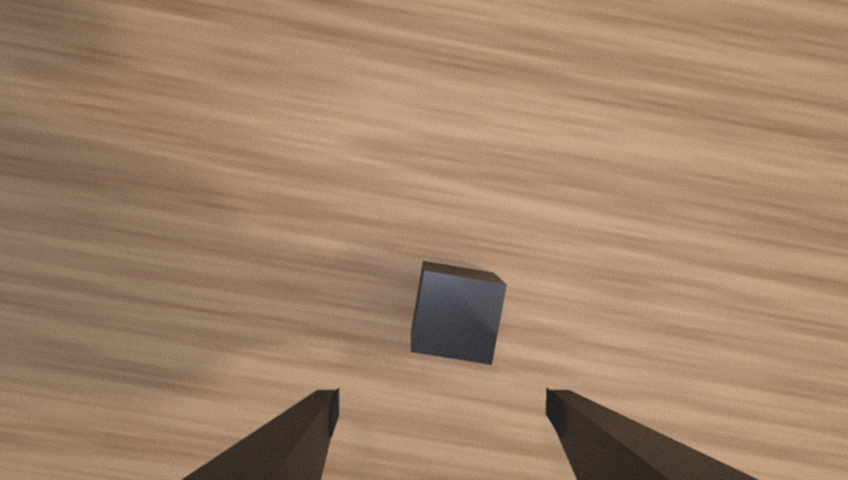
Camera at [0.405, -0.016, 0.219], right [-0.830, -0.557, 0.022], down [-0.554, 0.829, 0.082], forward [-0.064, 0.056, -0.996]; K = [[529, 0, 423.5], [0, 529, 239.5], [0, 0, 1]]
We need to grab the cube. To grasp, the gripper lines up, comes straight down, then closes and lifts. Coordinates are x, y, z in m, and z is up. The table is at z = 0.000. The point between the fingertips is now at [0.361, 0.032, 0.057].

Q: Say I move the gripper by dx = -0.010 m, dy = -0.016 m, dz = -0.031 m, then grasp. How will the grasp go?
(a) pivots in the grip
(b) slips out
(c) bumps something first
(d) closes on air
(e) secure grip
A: e
